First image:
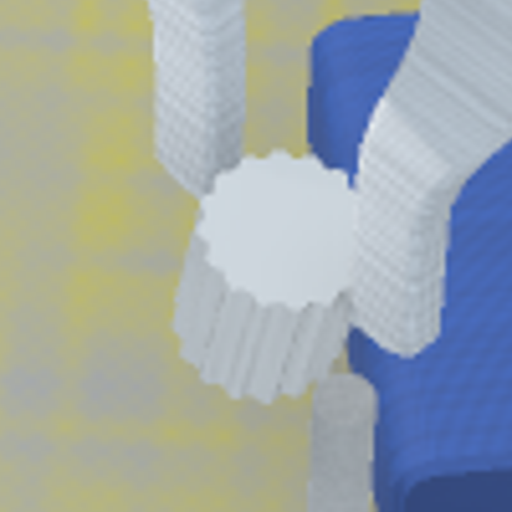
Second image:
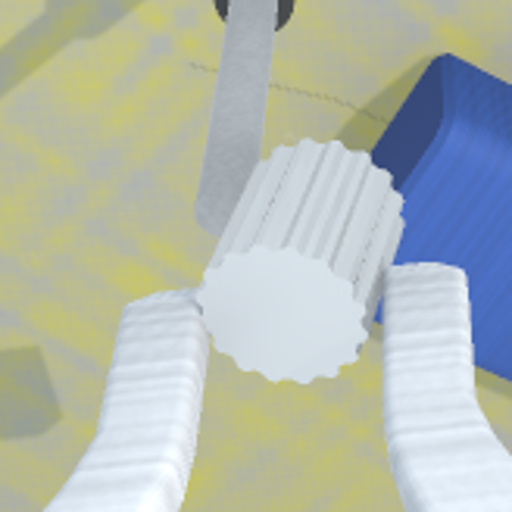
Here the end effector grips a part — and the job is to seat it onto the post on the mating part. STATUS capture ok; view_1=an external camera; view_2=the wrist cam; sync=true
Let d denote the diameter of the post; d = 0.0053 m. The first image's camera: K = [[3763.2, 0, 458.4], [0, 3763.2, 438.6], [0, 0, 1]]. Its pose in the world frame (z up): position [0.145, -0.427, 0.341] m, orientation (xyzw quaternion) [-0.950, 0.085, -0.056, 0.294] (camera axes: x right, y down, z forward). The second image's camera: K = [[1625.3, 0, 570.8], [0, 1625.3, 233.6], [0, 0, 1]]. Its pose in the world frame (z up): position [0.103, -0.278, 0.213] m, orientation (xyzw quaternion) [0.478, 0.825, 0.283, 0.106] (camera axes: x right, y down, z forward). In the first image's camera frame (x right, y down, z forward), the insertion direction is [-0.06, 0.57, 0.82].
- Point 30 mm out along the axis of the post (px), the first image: (356, 171)
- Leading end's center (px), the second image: (326, 206)
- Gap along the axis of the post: 2 mm
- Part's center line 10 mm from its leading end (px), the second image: (300, 270)
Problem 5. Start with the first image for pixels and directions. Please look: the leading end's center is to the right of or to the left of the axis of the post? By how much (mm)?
7 mm left
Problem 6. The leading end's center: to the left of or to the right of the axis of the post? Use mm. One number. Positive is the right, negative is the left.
-7
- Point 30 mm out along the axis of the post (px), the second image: (193, 432)
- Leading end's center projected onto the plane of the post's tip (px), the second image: (326, 196)
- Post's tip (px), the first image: (344, 398)
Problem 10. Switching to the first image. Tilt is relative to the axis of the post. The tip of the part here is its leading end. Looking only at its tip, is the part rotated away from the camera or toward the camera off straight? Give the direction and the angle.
Away from the camera, 8°
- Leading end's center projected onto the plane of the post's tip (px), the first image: (258, 336)
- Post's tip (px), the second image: (224, 213)
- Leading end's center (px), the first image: (258, 325)
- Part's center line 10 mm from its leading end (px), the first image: (276, 268)
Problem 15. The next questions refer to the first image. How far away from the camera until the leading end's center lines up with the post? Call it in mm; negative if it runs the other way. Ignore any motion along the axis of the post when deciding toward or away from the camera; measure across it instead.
-6
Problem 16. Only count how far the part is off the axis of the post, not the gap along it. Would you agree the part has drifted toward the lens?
No
